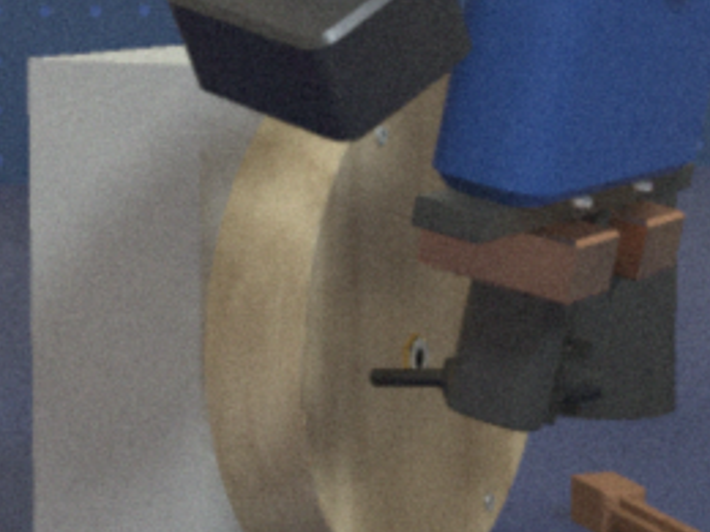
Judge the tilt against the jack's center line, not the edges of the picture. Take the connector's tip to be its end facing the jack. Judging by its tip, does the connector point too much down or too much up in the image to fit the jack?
down

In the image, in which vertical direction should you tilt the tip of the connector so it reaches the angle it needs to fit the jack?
Up

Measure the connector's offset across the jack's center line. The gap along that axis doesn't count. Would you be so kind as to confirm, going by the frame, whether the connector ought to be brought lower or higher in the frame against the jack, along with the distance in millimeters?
Higher, 4.9 mm

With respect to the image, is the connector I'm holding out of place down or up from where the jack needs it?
down

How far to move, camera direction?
31.4 mm away from the camera.

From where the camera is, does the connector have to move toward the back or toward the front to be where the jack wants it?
back

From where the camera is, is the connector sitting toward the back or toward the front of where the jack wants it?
front
